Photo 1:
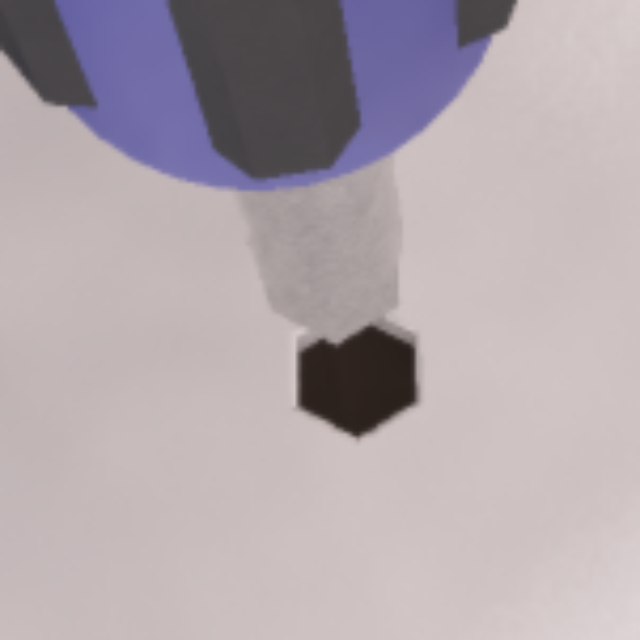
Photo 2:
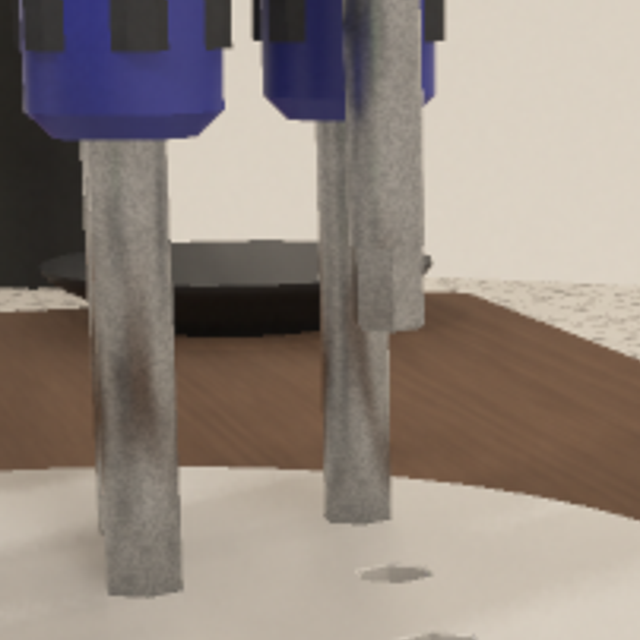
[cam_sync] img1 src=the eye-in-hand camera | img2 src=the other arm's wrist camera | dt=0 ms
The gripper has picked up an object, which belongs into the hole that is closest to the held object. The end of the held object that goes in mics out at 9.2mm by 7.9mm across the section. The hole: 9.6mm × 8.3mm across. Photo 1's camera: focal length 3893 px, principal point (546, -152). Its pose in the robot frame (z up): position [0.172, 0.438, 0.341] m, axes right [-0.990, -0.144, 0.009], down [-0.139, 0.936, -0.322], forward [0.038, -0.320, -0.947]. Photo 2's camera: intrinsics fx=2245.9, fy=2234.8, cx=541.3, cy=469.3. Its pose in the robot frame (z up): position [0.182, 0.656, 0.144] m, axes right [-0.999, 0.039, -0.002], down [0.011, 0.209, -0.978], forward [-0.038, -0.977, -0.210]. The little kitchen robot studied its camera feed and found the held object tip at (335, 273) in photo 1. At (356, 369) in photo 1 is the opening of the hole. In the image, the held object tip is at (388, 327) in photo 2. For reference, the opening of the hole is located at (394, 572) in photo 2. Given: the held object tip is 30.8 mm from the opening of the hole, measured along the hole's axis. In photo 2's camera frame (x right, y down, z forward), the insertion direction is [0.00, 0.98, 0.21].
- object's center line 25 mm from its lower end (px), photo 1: (313, 176)
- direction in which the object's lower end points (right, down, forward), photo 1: [0.00, 0.32, 0.95]
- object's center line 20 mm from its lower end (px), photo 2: (385, 161)
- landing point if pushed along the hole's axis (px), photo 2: (393, 572)
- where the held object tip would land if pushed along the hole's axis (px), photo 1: (353, 370)
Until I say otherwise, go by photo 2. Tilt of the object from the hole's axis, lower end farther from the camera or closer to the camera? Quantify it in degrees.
0°
